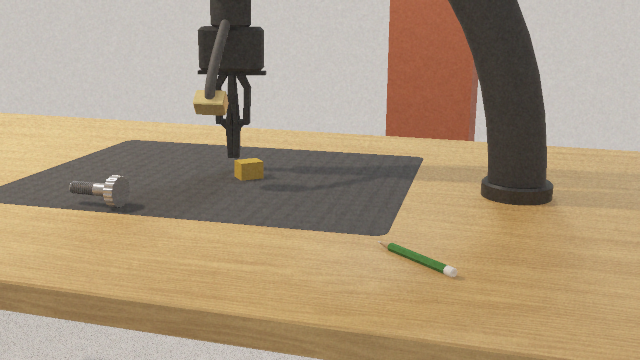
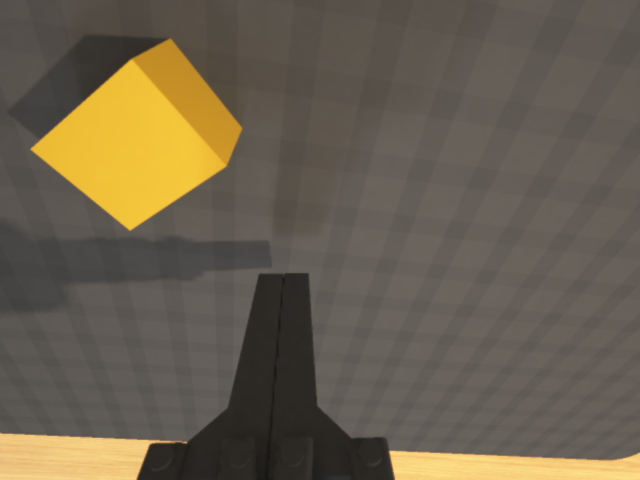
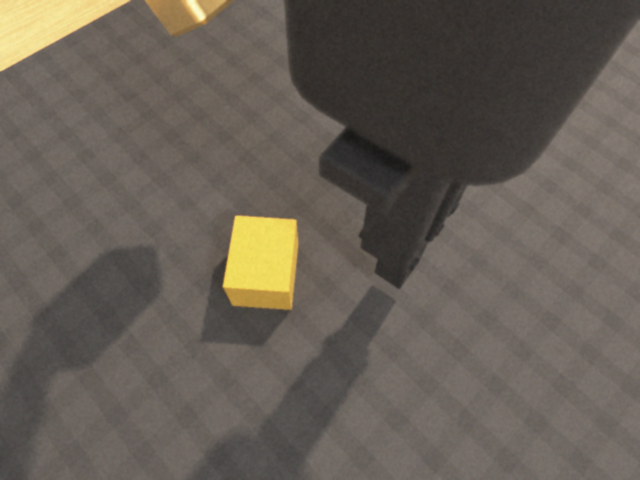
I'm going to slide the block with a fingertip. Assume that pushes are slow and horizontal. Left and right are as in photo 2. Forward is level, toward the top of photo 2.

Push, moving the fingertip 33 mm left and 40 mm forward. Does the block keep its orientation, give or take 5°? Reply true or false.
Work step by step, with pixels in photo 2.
The push goes from [285, 287] to [145, 180].
In photo 2, it goes mostly left.
The center of mass is at [149, 137]. Projected to the push's height, it's at [141, 146].
The push's line passes below the center of mass.
Pushing left, below the center of mass, turns it clockwise.
Answer: false
